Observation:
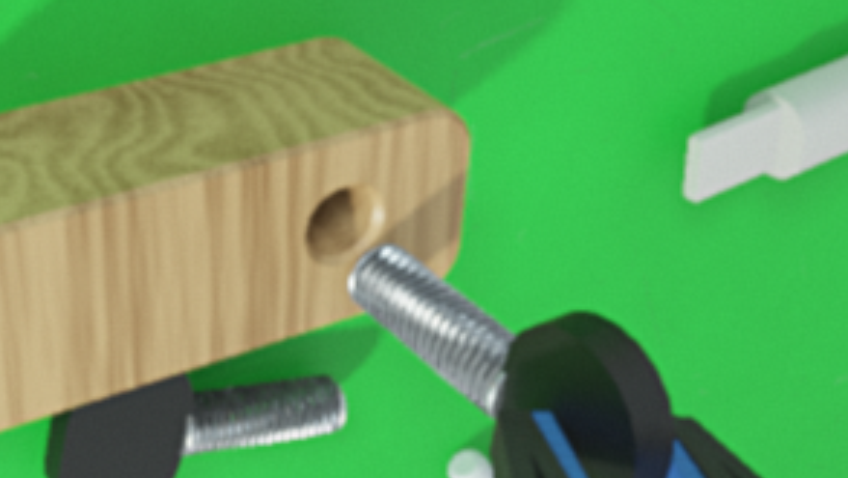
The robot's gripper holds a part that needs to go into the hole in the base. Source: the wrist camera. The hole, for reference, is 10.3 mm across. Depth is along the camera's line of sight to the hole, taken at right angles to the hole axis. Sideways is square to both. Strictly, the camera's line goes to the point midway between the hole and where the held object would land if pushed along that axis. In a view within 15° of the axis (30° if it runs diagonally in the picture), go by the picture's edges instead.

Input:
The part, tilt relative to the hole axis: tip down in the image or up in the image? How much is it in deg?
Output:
Down, 1°
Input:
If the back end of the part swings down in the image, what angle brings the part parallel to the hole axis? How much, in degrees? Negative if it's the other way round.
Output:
1
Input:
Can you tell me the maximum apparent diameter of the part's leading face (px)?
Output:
70 px
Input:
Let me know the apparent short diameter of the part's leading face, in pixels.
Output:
46 px
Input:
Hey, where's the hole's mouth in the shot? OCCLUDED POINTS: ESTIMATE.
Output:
(344, 225)
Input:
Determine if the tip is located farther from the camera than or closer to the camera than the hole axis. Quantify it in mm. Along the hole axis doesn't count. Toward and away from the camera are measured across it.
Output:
Farther, 10 mm
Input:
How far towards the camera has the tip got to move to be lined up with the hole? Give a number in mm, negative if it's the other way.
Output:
10
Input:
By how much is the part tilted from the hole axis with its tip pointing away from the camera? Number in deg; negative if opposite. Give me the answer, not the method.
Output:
-1
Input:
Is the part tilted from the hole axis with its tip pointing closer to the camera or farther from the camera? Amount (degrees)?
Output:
Closer, 1°
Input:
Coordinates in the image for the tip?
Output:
(376, 274)
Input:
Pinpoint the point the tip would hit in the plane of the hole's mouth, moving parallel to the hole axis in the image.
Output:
(375, 272)
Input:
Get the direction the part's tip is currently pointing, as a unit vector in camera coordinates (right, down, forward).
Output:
[-0.47, -0.46, 0.75]
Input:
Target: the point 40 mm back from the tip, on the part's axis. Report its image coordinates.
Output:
(582, 440)
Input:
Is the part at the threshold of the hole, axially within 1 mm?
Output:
Yes
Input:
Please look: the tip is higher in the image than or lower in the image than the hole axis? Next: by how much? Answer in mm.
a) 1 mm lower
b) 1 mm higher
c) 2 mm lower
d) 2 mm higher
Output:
c
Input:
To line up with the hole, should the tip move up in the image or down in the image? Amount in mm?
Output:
Up, 2 mm
